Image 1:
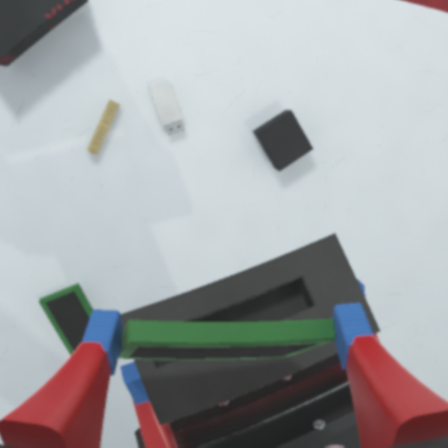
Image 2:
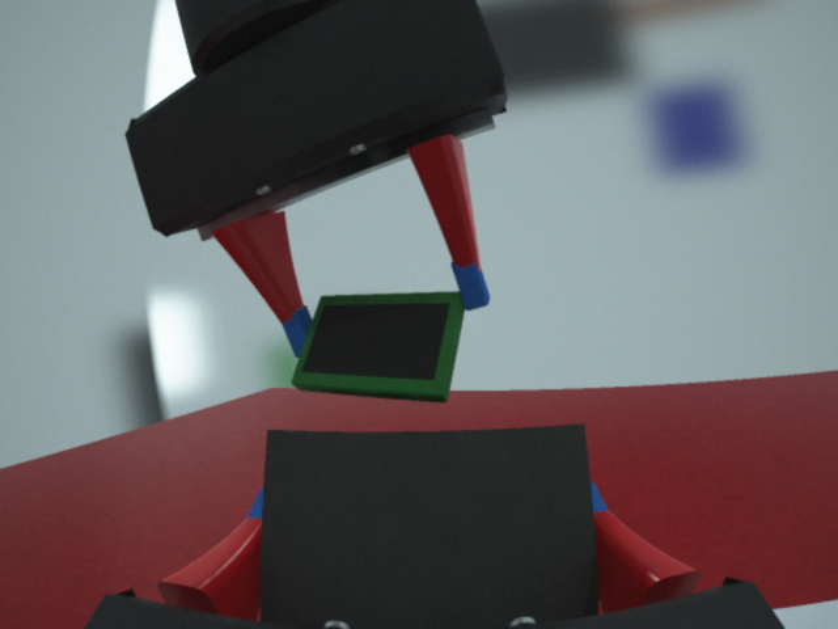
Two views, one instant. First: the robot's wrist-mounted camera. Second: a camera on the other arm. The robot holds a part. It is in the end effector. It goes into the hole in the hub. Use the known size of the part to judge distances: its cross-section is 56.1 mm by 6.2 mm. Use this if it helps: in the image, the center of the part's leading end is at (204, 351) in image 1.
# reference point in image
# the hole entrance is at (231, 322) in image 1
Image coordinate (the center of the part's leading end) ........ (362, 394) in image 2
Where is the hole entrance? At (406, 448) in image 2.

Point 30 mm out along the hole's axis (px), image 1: (241, 317)
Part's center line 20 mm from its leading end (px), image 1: (220, 342)
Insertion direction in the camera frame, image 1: [-0.09, 0.48, 0.88]
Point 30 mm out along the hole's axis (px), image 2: (405, 362)
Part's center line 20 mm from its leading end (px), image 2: (377, 339)
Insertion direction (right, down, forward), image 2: [0.02, 0.89, -0.46]
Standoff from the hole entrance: 16.9 mm
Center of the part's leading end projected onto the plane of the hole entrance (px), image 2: (361, 445)
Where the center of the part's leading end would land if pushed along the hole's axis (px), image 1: (202, 351)

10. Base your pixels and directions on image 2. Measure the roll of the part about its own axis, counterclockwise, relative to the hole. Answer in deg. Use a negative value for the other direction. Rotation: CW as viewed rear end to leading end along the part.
-20

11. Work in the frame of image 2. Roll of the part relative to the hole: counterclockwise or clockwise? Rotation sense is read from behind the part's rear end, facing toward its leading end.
Clockwise

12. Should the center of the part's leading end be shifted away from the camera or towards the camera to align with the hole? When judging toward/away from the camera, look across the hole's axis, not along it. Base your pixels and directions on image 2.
Away

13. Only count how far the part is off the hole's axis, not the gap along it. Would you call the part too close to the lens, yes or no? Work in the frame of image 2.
Yes

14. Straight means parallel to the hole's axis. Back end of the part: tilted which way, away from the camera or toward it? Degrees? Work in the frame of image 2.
Away from the camera, 2°

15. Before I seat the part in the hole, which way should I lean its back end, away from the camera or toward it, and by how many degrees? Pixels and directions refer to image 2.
Toward the camera, by 2 degrees.

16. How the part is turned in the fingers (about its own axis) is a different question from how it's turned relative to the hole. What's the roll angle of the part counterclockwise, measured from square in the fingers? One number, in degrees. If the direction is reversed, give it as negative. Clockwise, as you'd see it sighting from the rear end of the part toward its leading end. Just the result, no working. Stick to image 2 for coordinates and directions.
+2

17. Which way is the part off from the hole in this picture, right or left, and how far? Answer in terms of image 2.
Left, 14.2 mm

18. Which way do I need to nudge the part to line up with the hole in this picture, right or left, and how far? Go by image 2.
Right, 14.2 mm

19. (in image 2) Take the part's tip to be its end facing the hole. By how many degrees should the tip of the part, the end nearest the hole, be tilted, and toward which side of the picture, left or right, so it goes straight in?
13° to the right

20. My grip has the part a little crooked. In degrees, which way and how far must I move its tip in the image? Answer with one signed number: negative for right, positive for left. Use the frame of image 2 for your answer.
-13°
